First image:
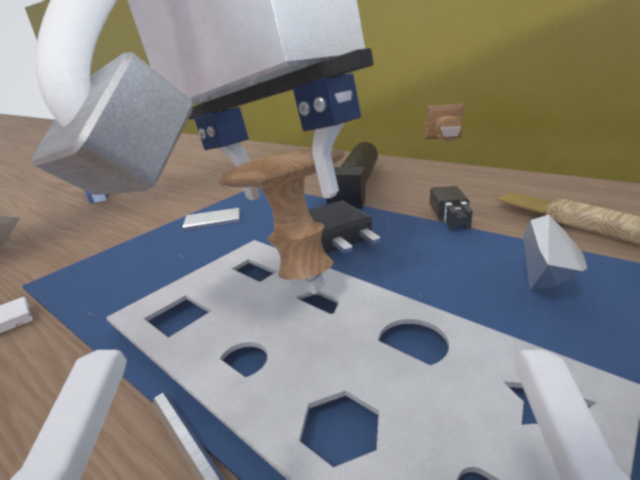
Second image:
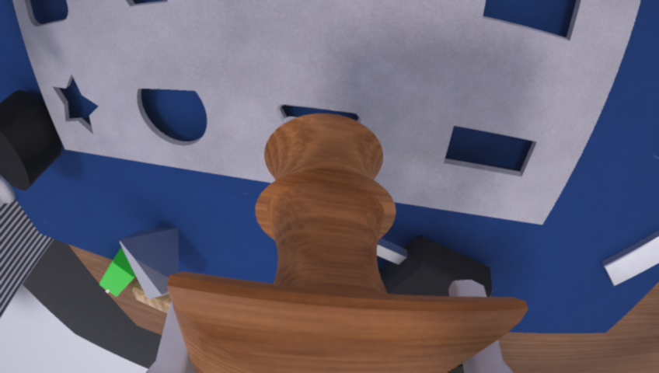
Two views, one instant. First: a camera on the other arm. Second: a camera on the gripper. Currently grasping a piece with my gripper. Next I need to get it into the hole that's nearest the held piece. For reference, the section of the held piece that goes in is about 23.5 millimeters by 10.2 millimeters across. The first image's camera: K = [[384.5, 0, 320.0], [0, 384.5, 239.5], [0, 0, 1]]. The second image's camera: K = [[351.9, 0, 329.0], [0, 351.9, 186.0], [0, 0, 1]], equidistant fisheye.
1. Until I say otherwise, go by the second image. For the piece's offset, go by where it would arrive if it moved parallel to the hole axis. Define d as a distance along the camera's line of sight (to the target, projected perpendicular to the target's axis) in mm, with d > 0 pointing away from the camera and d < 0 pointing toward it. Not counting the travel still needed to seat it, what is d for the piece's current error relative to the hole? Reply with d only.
-4.0

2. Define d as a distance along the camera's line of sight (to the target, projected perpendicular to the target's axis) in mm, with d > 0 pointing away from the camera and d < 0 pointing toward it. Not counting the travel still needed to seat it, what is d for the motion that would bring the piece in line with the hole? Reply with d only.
4.0

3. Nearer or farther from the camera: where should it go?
farther

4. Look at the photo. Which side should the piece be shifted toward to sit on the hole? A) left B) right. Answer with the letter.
A

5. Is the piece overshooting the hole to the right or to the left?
right

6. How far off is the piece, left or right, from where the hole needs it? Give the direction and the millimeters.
2.7 mm right

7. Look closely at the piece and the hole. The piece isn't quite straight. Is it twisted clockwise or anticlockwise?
clockwise

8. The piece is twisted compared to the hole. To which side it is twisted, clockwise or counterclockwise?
Clockwise

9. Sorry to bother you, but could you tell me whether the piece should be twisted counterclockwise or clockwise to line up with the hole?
Counterclockwise

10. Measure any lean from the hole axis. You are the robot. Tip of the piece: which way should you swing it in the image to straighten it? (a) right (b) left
a

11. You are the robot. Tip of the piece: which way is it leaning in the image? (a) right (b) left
b
